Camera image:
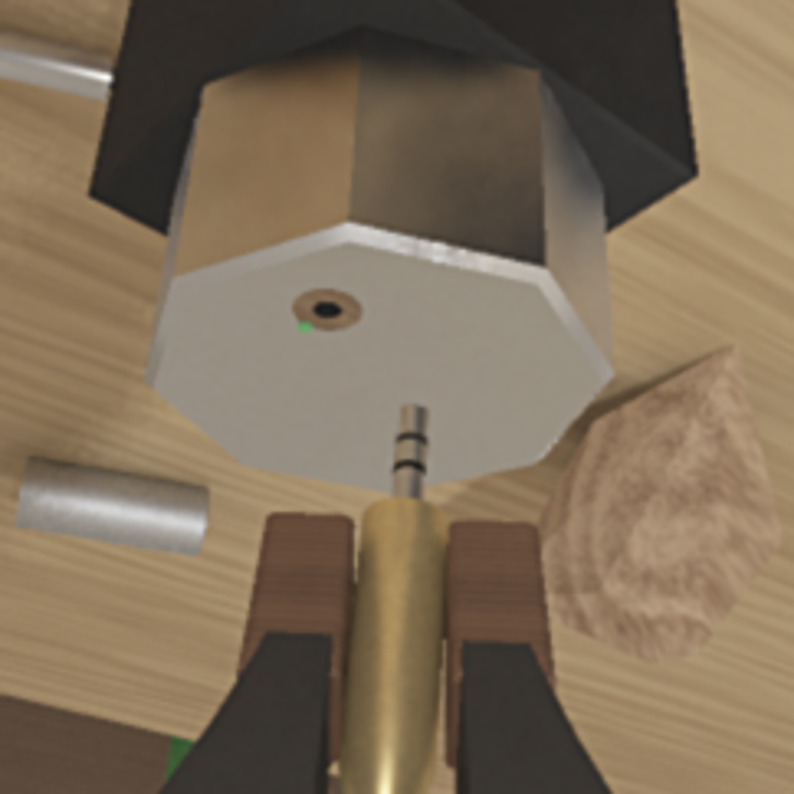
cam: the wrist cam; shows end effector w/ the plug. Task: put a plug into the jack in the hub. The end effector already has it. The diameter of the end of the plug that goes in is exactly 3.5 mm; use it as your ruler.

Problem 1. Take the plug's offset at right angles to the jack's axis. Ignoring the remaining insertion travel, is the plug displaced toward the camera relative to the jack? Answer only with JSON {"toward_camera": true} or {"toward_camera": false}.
{"toward_camera": true}
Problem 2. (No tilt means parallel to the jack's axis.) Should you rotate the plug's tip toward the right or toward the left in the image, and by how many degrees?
Toward the left, 2.3°
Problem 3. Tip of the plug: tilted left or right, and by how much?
Right by 2.3°
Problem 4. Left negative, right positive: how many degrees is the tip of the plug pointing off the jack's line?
2.3°
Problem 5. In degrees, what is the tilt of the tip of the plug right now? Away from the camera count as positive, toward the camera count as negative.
+3.9°
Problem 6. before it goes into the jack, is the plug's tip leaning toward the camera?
no
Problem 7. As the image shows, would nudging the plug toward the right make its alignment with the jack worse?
Yes
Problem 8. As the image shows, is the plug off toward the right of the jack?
Yes
